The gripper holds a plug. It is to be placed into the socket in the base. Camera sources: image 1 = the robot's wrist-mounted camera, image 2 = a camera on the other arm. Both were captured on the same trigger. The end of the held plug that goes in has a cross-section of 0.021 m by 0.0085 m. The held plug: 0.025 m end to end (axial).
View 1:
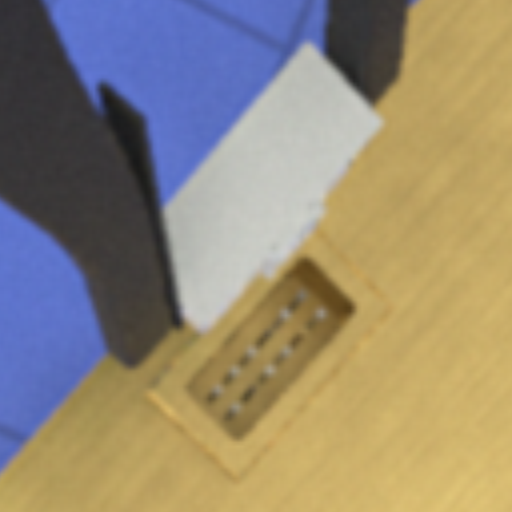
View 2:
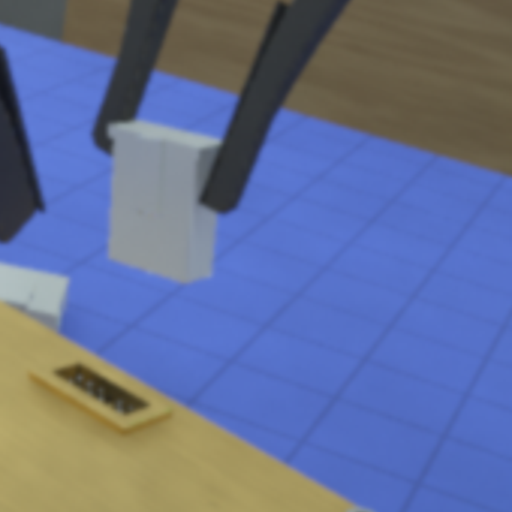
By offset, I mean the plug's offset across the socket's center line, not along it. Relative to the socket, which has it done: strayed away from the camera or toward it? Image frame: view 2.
away
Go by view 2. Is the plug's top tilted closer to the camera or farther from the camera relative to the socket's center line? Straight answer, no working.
farther
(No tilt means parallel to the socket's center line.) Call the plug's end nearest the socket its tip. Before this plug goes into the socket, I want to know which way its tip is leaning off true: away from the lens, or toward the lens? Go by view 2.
Toward the lens
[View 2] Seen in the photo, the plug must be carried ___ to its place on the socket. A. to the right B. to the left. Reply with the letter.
B
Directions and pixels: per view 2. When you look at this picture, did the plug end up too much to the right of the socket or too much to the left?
right
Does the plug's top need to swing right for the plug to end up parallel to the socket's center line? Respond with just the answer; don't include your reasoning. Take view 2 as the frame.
yes
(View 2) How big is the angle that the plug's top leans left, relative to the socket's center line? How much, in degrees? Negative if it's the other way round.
7
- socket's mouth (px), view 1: [271, 349]
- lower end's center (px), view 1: [242, 225]
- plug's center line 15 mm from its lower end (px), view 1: [249, 204]
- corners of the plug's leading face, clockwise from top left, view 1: [283, 111], [344, 175], [203, 336], [141, 275]
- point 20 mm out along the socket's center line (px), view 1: [297, 316]
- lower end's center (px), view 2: [159, 267]
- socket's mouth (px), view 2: [101, 388]
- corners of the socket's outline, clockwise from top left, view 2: [49, 371], [79, 362], [153, 405], [124, 416]
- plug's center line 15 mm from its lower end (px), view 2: [164, 189]
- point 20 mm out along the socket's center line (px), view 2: [117, 297]
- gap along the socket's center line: 25 mm
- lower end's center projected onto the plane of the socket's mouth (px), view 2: [137, 380]
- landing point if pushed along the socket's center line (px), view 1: [216, 279]
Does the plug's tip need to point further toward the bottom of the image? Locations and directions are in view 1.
Yes
